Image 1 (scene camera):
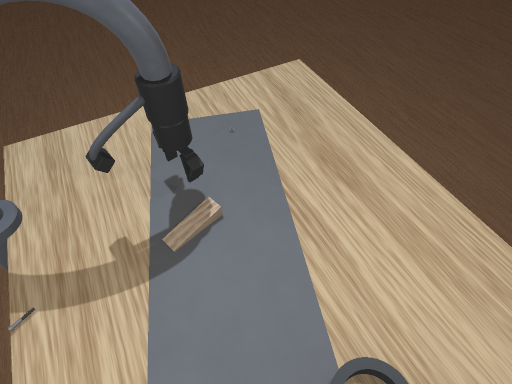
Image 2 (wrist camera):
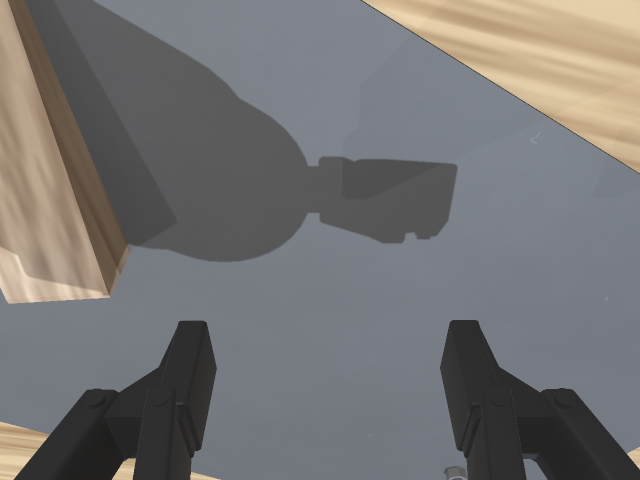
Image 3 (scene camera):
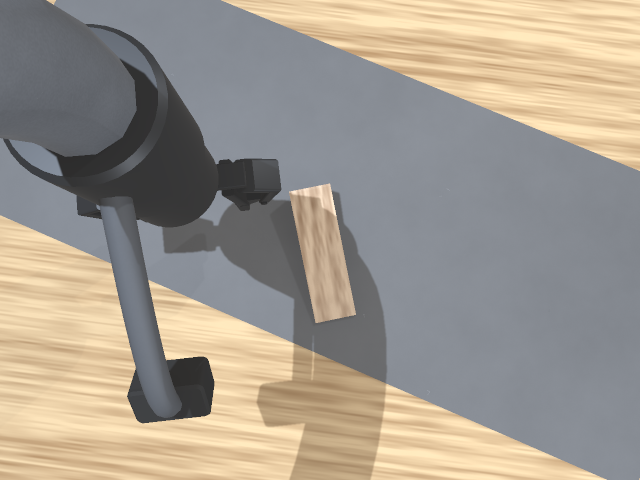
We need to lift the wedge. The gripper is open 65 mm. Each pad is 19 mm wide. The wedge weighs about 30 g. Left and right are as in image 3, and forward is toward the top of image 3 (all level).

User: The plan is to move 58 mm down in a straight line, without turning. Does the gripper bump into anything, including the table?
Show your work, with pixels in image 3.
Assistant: Path of the gripper's tip: [196, 202] to [211, 215]
Height above the table: 48 mm to -10 mm
After 49 mm, a finger hits the table at [164, 230].
Answer: Yes
